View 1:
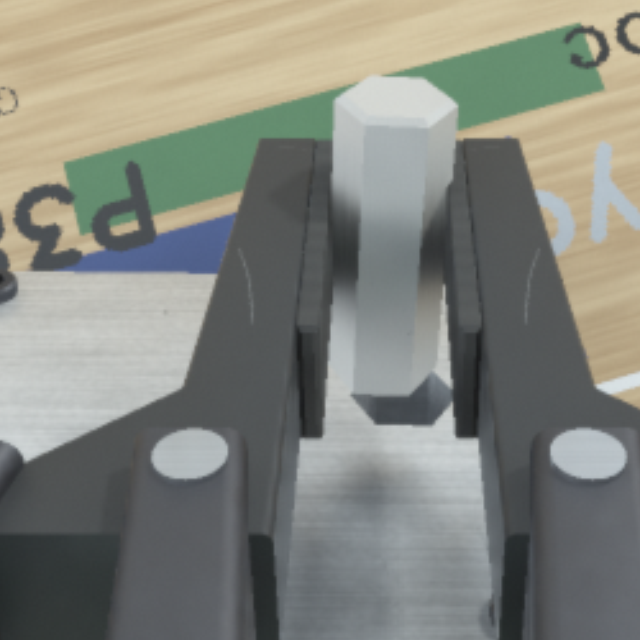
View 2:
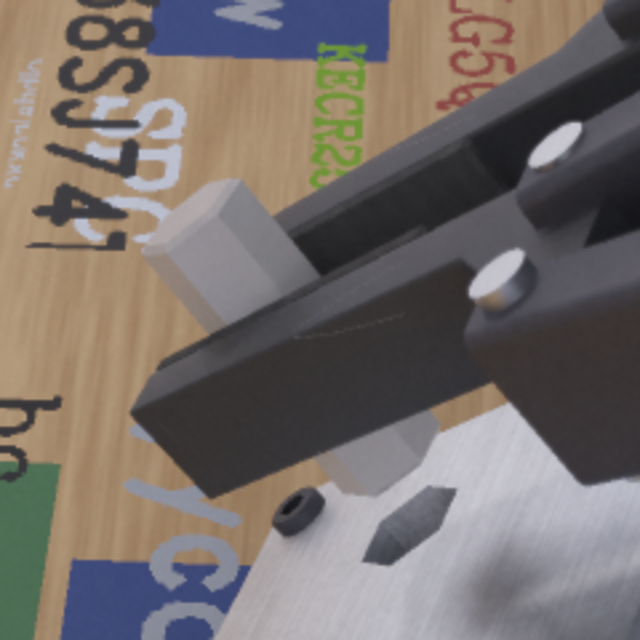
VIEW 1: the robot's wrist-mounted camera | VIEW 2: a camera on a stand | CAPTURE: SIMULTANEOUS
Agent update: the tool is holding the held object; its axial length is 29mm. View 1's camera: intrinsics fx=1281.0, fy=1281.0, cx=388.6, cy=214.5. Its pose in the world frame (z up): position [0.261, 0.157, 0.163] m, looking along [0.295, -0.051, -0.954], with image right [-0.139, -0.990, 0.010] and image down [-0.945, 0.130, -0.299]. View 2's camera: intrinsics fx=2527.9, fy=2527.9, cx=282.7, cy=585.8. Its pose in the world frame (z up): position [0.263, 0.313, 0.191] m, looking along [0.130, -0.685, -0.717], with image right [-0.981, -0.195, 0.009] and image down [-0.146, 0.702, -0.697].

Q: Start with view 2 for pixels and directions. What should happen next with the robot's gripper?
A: Shift the held object 2.7 mm left and 5.4 mm to the far side. Then slide it straight in.
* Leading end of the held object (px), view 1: x=381, y=369
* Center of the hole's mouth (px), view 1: x=403, y=395
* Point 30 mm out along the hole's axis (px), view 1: x=410, y=132
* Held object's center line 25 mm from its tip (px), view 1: x=394, y=135
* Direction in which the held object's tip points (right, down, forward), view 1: [-0.05, 0.86, 0.50]
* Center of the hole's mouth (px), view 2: x=409, y=525
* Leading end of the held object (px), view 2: x=395, y=463
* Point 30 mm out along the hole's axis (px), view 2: x=195, y=282
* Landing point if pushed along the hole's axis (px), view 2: x=447, y=523
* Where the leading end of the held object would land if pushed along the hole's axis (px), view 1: x=380, y=430
